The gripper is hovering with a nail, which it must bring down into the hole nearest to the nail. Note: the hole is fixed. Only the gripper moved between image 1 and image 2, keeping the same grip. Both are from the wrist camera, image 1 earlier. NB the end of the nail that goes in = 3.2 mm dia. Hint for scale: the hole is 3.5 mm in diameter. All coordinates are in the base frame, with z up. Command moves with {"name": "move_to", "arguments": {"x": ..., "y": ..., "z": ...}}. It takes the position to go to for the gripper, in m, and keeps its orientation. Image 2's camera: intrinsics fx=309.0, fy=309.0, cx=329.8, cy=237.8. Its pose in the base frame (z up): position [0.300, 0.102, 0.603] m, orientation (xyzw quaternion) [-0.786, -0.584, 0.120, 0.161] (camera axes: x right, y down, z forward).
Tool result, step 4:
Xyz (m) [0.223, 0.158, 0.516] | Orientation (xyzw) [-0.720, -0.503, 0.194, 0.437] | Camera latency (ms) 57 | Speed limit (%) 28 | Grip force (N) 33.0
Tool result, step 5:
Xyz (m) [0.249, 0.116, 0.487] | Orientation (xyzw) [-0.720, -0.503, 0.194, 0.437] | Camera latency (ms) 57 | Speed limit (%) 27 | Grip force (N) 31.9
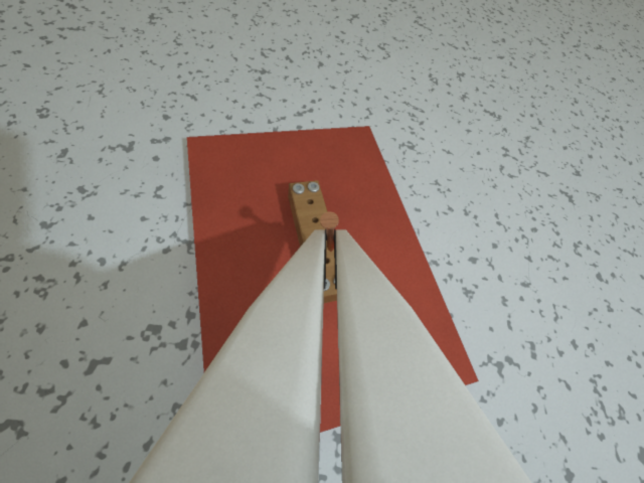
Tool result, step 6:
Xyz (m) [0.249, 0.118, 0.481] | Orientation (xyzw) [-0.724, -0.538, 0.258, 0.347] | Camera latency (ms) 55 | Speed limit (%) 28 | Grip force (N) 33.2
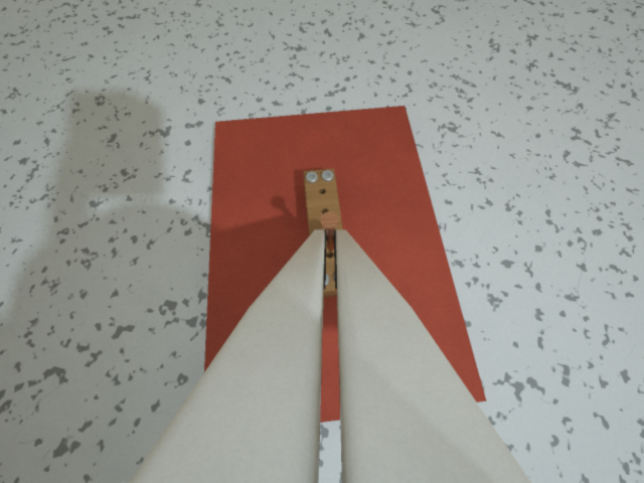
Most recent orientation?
[-0.724, -0.538, 0.258, 0.347]
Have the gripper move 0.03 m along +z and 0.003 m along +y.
{"name": "move_to", "arguments": {"x": 0.249, "y": 0.121, "z": 0.511}}
